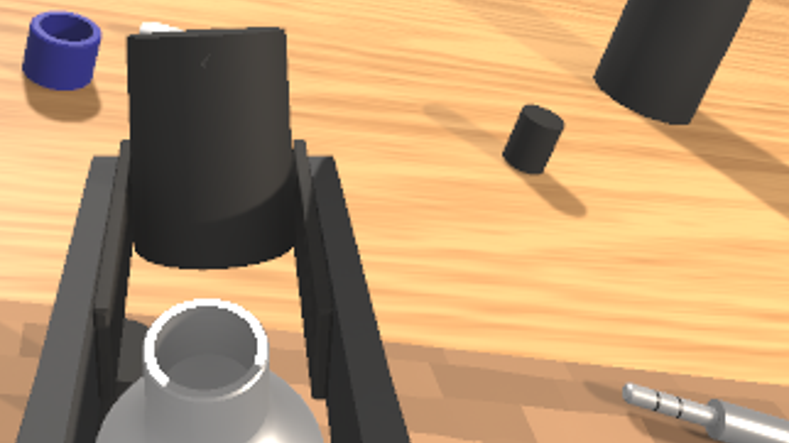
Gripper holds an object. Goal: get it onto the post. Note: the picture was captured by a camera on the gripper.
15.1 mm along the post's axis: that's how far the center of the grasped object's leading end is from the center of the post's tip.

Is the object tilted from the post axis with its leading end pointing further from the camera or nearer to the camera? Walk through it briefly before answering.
If it were straight, the object would be seen about 49° from end-on
It's seen about 74° from end-on
Its rear end leans 74 - 49 = 25° further from the camera, so its leading end points nearer to the camera
Answer: nearer
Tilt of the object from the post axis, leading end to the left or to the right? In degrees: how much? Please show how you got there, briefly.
Leading end at [215, 244]
20 mm back along its center line: [208, 83]
If it were straight, that would be at [212, 108]
The difference has a component of 2.6 px to the left
At about 8.24 px/mm, that's 2.6 / 8.24 = 0.3 mm
Its rear end leans asin(0.3 / 20) = 1° that way, so its leading end points to the right
Answer: 1° right
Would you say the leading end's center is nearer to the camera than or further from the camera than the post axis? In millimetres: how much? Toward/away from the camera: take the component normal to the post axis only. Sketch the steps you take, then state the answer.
Leading end at [215, 244], post at [205, 345]
Gap along the axis ≈ 15.1 mm
Pushed straight on, it lands at [218, 335]
Its miss has a component of 9.6 px further from the camera
Scale that way ≈ 6.13 px/mm
Offset = 9.6 / 6.13 = 1.6 mm
Answer: 1.6 mm further
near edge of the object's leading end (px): [216, 270]
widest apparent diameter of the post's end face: 127 px
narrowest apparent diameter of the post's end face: 102 px
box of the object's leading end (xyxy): [134, 222, 296, 270]
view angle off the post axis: 43°
